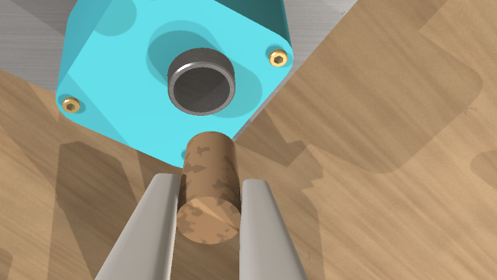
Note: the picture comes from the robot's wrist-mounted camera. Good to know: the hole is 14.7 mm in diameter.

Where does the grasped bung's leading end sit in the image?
(211, 150)
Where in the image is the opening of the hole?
(201, 90)
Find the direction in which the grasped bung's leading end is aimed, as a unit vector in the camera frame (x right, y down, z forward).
[0.07, -0.68, 0.73]
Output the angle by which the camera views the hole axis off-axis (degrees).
37.8
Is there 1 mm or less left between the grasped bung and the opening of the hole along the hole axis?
no
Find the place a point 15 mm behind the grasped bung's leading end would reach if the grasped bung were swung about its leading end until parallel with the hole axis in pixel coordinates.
(213, 193)
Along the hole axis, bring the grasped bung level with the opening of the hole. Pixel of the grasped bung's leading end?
(208, 103)
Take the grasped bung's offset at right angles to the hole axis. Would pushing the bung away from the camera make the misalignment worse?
Yes
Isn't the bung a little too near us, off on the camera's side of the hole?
No
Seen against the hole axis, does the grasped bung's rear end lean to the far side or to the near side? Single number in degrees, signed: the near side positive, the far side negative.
+2.9
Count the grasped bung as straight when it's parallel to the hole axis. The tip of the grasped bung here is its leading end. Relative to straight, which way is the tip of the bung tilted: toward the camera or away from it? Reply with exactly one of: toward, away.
away
